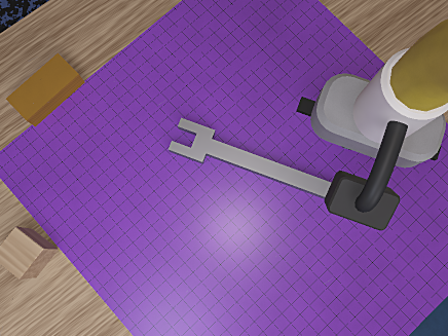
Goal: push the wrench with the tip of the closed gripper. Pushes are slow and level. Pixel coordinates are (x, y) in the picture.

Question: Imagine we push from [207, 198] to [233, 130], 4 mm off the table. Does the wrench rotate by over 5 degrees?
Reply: Yes
